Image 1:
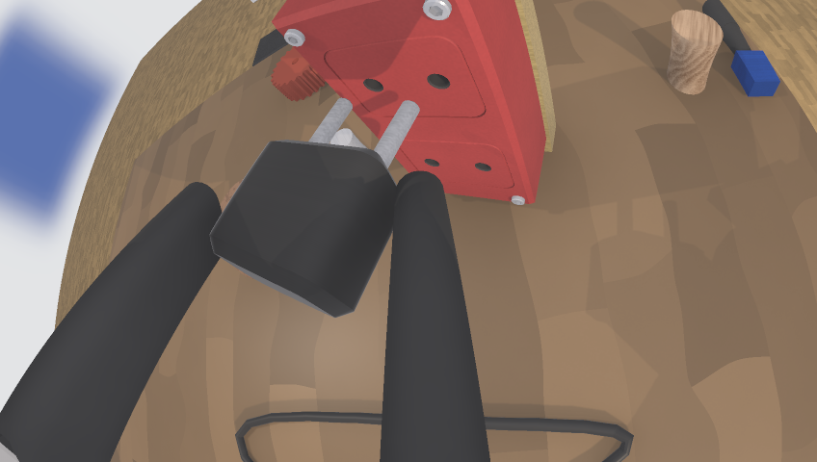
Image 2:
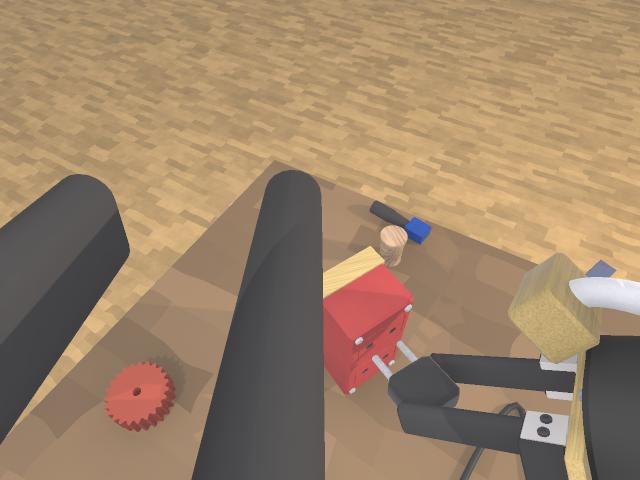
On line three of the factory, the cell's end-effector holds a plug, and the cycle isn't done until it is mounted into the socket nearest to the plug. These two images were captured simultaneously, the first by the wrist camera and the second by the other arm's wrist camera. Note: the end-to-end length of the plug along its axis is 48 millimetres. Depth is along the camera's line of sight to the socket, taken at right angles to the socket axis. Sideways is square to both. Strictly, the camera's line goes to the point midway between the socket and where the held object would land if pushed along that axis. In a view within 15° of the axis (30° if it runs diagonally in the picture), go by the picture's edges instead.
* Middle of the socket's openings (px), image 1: [404, 83]
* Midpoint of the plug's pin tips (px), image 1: [376, 103]
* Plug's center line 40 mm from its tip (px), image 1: [289, 249]
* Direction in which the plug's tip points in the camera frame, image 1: [0.40, -0.85, 0.35]
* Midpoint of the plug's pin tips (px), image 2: [386, 349]
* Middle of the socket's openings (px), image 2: [381, 338]
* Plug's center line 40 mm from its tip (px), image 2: [430, 400]
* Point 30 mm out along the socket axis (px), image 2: [412, 376]
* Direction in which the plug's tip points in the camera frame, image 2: [-0.52, -0.55, 0.66]
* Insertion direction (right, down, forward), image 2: [-0.56, -0.64, 0.52]
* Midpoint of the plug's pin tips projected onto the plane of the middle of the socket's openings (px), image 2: [377, 339]
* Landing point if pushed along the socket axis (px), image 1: [388, 77]
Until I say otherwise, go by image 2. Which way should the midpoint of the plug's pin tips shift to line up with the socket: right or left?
Right
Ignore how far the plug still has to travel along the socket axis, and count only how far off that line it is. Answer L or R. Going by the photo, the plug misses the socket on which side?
L
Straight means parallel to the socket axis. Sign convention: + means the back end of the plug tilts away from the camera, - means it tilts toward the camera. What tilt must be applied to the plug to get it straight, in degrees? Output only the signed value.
+10
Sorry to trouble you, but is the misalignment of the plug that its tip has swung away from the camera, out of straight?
Yes
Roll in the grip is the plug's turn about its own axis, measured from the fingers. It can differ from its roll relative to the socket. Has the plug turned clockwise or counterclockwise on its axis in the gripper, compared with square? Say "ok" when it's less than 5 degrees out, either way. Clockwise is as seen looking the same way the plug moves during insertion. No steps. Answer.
Counterclockwise
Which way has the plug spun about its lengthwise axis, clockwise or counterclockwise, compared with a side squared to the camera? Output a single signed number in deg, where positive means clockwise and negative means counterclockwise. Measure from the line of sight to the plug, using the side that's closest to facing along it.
24
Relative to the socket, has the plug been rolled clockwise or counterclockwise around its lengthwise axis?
Clockwise
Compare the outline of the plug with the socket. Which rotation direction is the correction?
Counterclockwise
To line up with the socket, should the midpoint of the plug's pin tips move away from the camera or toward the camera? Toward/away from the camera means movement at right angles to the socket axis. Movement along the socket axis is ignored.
Away
